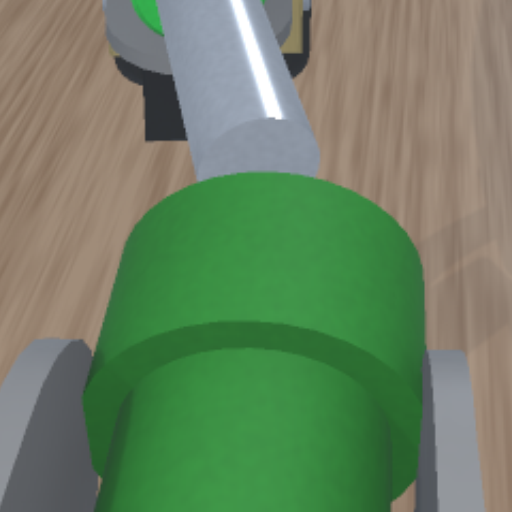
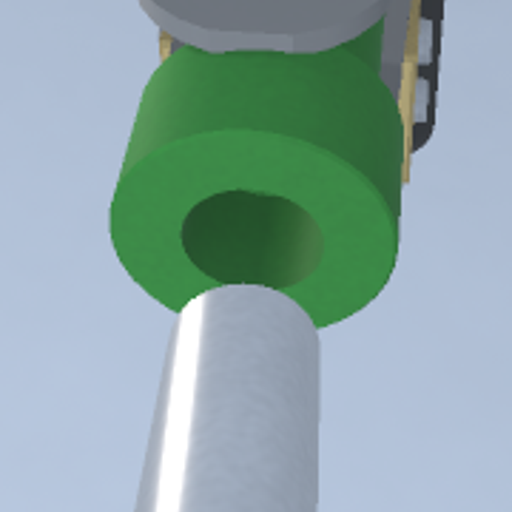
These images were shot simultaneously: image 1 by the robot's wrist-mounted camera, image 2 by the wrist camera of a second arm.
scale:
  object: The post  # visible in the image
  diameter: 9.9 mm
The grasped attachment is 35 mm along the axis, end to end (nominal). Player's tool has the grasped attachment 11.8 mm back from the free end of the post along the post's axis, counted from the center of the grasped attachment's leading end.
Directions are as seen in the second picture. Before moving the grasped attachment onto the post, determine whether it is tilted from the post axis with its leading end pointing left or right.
Left
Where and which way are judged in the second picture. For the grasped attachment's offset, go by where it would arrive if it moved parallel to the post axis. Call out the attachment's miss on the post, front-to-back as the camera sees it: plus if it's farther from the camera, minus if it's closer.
-1 mm
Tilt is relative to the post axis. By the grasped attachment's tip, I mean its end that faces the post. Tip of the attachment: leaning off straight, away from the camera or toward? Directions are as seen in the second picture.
Away
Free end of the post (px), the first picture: (259, 168)
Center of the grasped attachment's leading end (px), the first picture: (273, 280)
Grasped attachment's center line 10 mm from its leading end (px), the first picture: (257, 412)
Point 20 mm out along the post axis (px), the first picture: (322, 371)
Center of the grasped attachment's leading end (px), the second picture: (252, 241)
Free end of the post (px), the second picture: (244, 351)
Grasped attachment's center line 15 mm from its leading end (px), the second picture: (275, 105)
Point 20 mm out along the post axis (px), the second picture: (259, 207)
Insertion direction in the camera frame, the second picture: [0.00, 0.31, -0.95]
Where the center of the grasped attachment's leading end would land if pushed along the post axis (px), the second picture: (242, 331)
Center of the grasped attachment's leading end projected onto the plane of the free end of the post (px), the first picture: (241, 170)
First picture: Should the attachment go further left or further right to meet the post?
right
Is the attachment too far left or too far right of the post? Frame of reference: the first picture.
left
